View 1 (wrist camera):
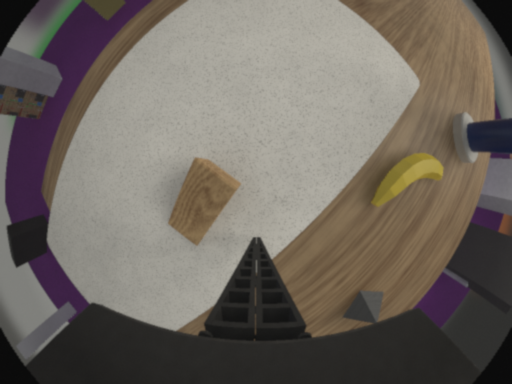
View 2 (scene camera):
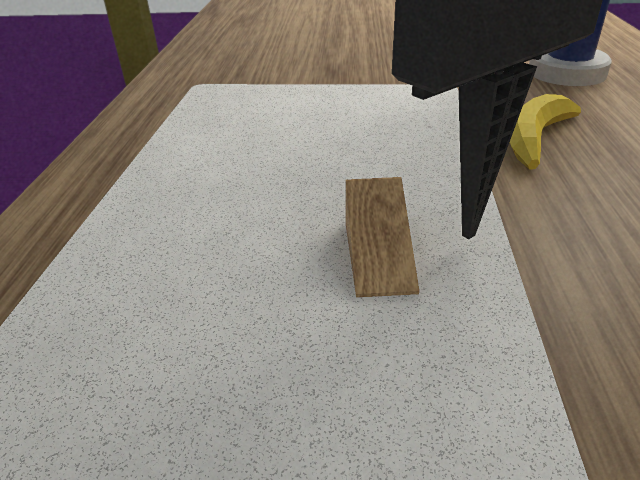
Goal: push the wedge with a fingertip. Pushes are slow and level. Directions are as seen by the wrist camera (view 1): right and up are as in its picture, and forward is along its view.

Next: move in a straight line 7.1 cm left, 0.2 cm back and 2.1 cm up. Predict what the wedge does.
It slides, and turns clockwise by about 35° (seen from above).

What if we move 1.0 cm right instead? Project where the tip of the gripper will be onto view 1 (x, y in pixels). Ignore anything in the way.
[267, 239]
